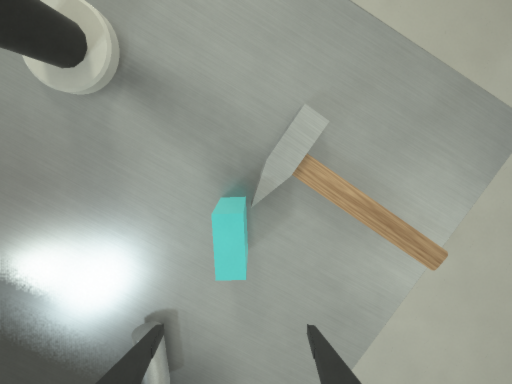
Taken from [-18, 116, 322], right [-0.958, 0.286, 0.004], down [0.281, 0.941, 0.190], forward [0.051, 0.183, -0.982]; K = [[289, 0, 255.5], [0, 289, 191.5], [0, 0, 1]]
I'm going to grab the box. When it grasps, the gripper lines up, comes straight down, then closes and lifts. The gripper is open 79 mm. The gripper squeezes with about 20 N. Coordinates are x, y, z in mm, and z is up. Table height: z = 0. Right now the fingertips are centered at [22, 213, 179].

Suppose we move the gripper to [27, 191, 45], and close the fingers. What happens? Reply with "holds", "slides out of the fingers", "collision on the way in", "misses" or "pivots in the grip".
holds
